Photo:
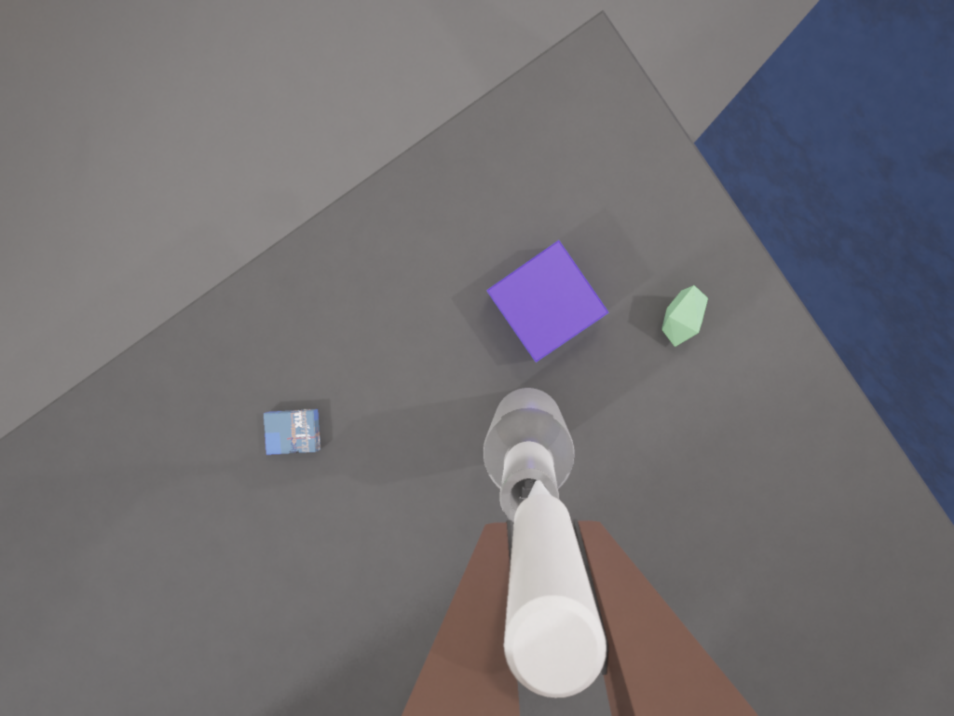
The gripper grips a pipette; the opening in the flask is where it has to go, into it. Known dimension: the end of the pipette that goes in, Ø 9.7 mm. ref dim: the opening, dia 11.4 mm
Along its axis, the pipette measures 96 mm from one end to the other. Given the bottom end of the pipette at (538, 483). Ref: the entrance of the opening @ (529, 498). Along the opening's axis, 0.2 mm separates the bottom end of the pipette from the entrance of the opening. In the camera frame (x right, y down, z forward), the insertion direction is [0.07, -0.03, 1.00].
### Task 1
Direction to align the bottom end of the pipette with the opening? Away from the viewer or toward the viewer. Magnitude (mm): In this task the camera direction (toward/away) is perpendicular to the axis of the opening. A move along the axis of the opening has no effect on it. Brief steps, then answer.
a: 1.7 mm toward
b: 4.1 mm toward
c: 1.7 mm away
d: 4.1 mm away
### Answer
Tip at (538, 483), opening at (529, 498)
Gap along the axis ≈ 0.2 mm
Pushed straight in, it lands at (538, 483)
Its miss has a component of 14.3 px toward the viewer
Scale that way ≈ 3.48 px/mm
Offset = 14.3 / 3.48 = 4.1 mm
Final answer: d
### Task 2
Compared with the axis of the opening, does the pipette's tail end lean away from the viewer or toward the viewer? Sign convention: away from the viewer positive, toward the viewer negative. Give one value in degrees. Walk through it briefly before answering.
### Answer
Tip at (538, 483)
50 mm back along its center line: (543, 535)
If it were straight, that would be at (543, 550)
The difference has a component of 15.0 px toward the viewer
At about 5.01 px/mm, that's 15.0 / 5.01 = 3.0 mm
Its tail end leans asin(3.0 / 50) = 3° that way, so its tip points away from the viewer
Final answer: -3
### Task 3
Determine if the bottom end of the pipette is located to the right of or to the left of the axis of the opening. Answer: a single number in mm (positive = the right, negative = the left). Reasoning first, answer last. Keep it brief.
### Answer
Tip at (538, 483), opening at (529, 498)
Gap along the axis ≈ 0.2 mm
Pushed straight in, it lands at (538, 483)
Its miss has a component of 9.5 px to the right
Scale that way ≈ 3.51 px/mm
Offset = 9.5 / 3.51 = 2.7 mm
Final answer: 2.7
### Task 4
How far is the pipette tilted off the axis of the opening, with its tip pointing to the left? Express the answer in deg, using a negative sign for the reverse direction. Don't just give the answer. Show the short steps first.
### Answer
Tip at (538, 483)
50 mm back along its center line: (543, 535)
If it were straight, that would be at (543, 550)
The difference has a component of 0.7 px to the right
At about 5.07 px/mm, that's 0.7 / 5.07 = 0.1 mm
Its tail end leans asin(0.1 / 50) = 0° that way
Final answer: 0
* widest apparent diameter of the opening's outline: 40 px
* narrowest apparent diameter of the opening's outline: 39 px
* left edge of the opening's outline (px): (509, 498)
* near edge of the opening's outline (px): (528, 478)
